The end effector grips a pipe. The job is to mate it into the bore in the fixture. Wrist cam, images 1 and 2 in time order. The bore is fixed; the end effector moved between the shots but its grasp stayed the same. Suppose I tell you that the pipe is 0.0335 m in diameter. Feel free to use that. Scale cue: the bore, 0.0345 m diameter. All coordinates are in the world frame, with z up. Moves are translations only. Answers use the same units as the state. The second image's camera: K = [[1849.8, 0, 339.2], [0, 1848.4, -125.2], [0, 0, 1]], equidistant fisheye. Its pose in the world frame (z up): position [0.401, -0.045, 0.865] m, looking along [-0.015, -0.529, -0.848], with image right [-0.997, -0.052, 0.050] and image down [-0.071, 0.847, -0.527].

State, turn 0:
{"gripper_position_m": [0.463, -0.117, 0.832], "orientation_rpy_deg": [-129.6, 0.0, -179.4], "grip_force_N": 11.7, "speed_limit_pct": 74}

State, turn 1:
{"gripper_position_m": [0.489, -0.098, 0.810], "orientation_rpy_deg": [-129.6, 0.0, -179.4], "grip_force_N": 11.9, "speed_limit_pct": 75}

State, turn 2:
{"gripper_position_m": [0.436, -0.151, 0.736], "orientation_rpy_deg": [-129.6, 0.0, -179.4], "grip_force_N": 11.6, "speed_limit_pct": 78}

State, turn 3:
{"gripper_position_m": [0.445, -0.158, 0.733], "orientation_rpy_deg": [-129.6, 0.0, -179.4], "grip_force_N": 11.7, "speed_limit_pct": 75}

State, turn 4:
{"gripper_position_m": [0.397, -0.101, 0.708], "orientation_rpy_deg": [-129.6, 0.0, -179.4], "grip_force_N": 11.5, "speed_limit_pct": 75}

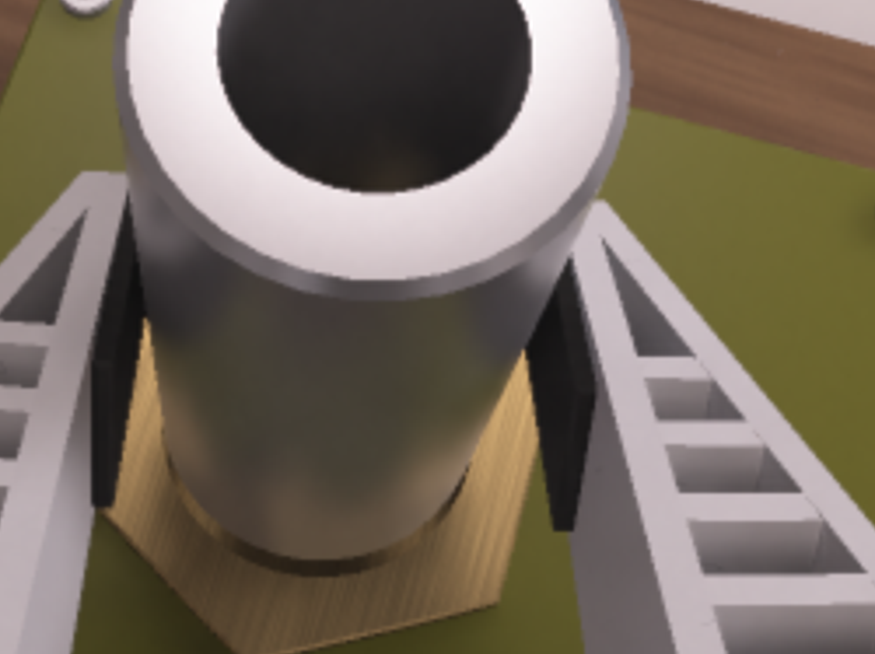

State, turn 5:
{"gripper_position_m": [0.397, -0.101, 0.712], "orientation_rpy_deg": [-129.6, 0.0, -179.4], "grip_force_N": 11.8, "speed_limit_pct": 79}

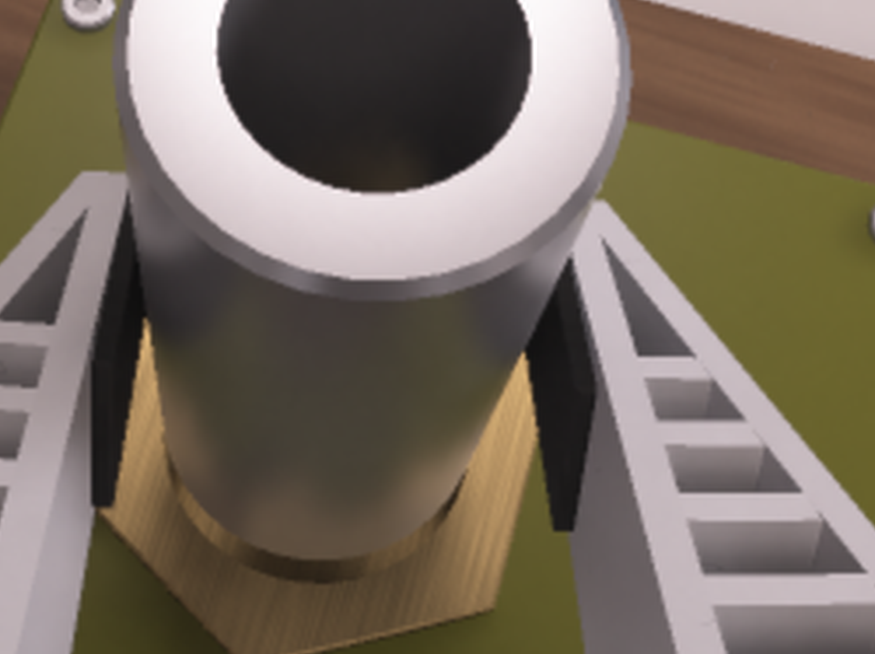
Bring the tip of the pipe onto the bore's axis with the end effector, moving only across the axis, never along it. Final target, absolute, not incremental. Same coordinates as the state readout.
[0.397, -0.101, 0.712]
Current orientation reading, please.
[-129.6, 0.0, -179.4]
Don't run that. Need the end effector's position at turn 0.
[0.463, -0.117, 0.832]
